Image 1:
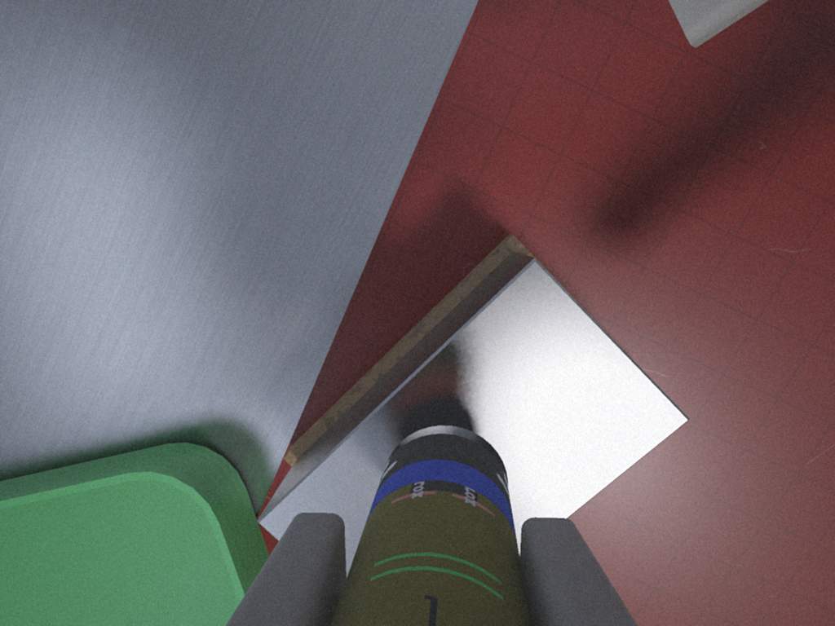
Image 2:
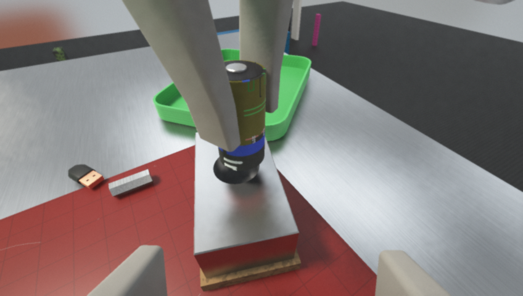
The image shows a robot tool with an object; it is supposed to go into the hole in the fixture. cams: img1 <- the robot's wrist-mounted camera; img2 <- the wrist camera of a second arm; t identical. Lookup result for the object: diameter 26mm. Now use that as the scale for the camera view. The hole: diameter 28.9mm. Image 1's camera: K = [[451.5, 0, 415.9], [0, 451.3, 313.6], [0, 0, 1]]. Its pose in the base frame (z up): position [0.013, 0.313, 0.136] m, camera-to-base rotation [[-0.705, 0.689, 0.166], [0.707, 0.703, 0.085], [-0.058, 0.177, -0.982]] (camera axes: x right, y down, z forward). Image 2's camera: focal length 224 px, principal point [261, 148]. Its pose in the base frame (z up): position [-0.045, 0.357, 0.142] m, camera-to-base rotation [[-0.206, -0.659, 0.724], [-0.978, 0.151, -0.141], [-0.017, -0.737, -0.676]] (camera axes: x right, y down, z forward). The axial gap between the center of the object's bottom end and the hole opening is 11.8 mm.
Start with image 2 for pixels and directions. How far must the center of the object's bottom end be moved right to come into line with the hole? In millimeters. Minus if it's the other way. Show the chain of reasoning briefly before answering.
Tip at [242, 155], hole at [236, 165]
Gap along the axis ≈ 11.8 mm
Pushed straight in, it lands at [243, 168]
Its miss has a component of 6.7 px right
Scale that way ≈ 1.62 px/mm
Offset = 6.7 / 1.62 = 4.1 mm
So: -4.1

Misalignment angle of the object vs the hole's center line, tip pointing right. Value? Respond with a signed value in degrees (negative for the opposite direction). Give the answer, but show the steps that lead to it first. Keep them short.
Tip at [242, 155]
50 mm back along its center line: [236, 69]
If it were straight, that would be at [233, 71]
The difference has a component of 3.3 px right
At about 2.32 px/mm, that's 3.3 / 2.32 = 1.4 mm
Its back end leans asin(1.4 / 50) = 2° that way, so its tip points left
So: -2

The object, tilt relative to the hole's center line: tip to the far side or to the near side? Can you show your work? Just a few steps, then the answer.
If it were straight, the object would be seen about 46° from end-on
It's seen about 48° from end-on
Its back end leans 48 - 46 = 2° to the far side, so its tip points to the near side
So: Near side

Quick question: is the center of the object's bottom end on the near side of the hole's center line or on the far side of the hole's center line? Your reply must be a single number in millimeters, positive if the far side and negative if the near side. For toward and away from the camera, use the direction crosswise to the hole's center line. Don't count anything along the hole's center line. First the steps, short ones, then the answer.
Image 2: tip at [242, 155], hole at [236, 165]
Image 1: tip at [443, 492], hole at [445, 484]
Let g be the gap along the axis, d the offset away from image 2's camera, and s the offset to the right in image 2
s ≈ 4.2 mm
In image 2 it looks 5.7 mm out along the axis: 0.69 g + 0.73 d - 0.02 s = 5.7
In image 1 it looks -0.3 mm across the axis (right is positive): -0.75 d - 0.66 s = -0.3
Solving: g = 11.9 mm, d = -3.3 mm
So: -3.3
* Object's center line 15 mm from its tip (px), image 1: [439, 542]
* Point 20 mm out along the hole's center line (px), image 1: [445, 542]
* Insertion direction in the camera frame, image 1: [0.06, -0.18, 0.98]
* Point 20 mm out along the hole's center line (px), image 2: [233, 141]
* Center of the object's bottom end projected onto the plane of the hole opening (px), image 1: [443, 463]
